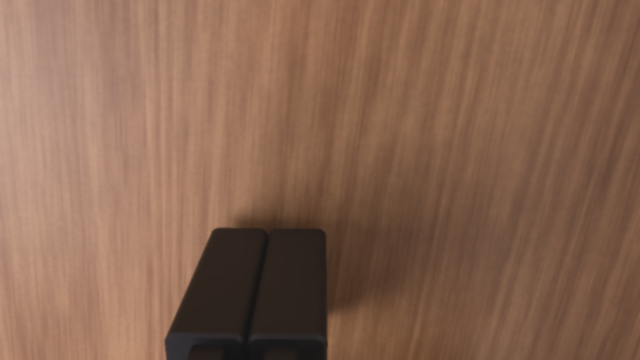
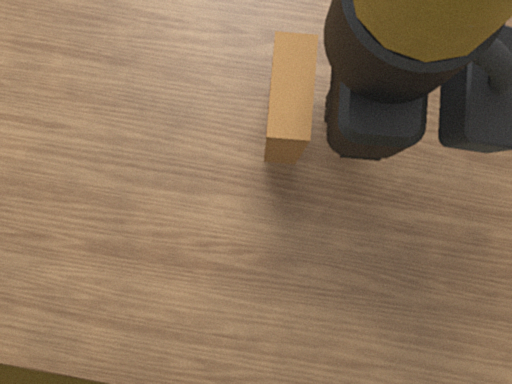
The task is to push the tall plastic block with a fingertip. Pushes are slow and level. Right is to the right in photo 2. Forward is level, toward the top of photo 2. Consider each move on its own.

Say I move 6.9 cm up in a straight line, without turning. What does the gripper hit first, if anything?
Nothing

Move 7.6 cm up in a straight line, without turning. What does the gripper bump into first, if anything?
Nothing

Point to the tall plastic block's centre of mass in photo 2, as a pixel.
[286, 108]
